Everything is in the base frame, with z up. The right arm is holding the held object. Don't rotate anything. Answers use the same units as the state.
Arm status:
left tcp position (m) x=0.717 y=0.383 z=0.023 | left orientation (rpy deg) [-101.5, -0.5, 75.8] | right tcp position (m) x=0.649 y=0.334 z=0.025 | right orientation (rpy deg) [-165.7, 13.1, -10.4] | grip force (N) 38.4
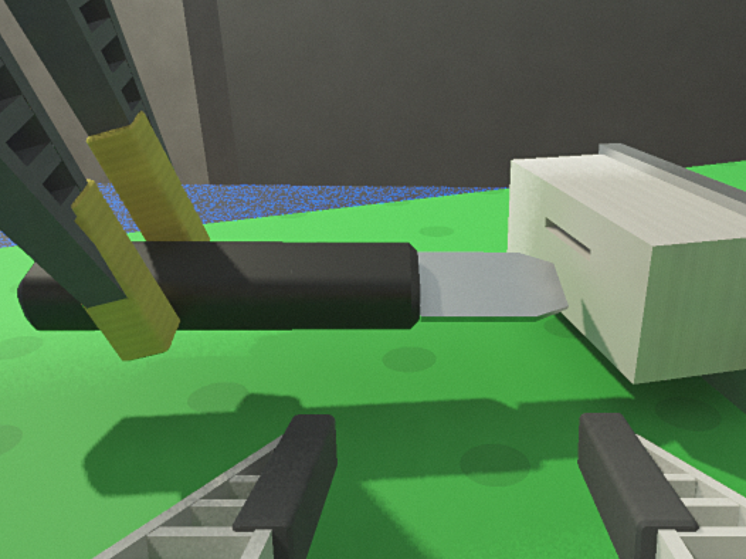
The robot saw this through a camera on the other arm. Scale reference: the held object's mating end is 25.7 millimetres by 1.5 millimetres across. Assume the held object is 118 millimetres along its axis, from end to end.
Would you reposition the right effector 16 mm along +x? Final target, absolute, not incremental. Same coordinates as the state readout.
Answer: x=0.665 y=0.334 z=0.025
